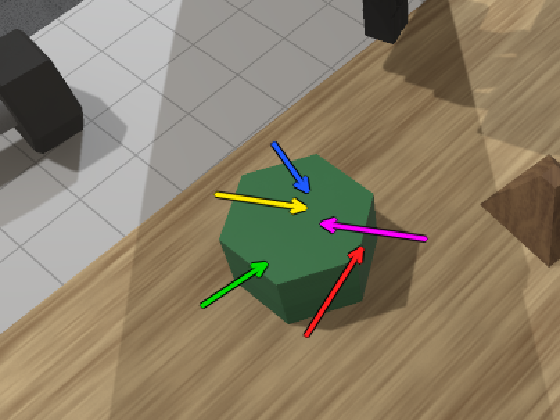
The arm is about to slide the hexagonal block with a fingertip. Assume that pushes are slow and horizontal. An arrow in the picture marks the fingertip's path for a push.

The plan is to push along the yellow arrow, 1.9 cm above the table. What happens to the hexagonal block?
It slides, and turns clockwise by about 25° (seen from above).
